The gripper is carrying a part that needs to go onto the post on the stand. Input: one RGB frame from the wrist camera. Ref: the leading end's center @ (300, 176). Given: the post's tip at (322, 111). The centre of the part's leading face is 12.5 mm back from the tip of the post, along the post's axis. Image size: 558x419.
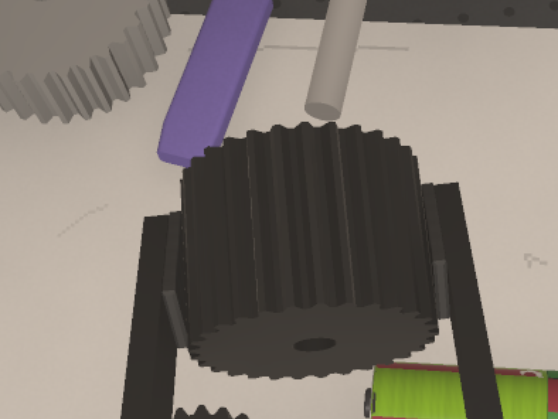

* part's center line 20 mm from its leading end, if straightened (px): (267, 317)
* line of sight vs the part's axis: 65 degrees
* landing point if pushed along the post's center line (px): (319, 95)
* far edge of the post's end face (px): (320, 119)
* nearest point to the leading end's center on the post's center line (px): (303, 191)
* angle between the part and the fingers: 27 degrees
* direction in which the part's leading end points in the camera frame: [-0.10, -0.92, 0.37]

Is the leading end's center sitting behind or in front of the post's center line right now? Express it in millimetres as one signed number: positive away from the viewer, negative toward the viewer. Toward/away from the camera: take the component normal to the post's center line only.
-4.6

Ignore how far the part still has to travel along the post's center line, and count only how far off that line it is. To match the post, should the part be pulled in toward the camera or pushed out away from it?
Pushed out
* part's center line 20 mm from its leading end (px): (312, 319)
